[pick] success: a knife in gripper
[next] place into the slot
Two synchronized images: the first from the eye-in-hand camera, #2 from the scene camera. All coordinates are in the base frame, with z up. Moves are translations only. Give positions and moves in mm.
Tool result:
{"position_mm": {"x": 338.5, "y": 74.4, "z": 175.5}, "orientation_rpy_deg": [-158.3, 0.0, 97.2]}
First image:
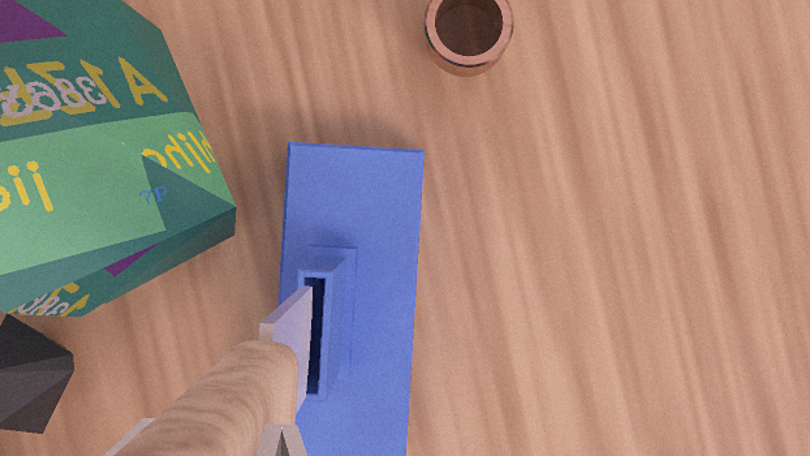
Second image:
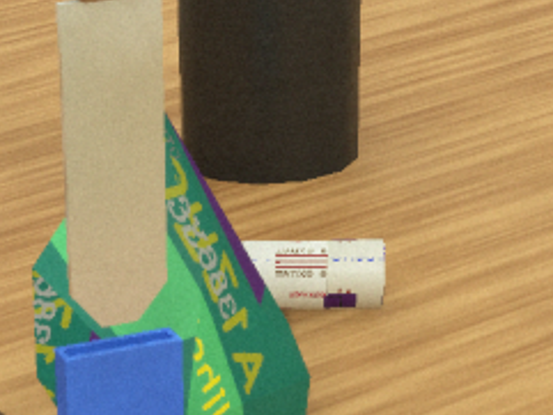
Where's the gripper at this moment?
{"x": 338.5, "y": 74.4, "z": 175.5}
